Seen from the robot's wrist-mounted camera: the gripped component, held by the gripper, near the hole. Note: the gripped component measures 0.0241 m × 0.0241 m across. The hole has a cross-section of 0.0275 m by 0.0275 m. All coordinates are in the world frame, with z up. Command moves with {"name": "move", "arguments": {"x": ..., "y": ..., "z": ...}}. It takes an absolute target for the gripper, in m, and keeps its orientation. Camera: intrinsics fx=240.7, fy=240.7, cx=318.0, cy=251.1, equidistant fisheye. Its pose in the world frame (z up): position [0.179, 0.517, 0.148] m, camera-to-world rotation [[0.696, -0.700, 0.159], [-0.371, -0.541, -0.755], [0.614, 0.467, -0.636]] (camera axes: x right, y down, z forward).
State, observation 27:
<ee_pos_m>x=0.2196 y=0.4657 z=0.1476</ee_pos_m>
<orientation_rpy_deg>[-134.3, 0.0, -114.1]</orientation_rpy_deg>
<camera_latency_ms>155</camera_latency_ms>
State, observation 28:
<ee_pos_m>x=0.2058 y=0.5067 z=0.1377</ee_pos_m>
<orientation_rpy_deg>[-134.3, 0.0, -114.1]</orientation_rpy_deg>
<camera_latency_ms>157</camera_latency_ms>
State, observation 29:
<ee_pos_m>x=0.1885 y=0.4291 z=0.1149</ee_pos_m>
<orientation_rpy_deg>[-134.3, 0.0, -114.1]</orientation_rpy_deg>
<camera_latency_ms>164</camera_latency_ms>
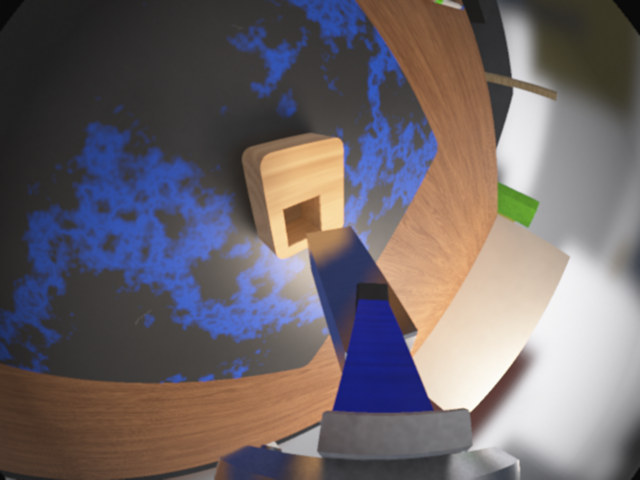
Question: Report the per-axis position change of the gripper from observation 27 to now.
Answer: x=-0.0311 y=-0.0366 z=-0.0327
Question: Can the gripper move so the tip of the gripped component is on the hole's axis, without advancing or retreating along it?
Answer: {"name": "move", "arguments": {"x": 0.1939, "y": 0.4267, "z": 0.1149}}
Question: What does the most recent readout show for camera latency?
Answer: 164 ms
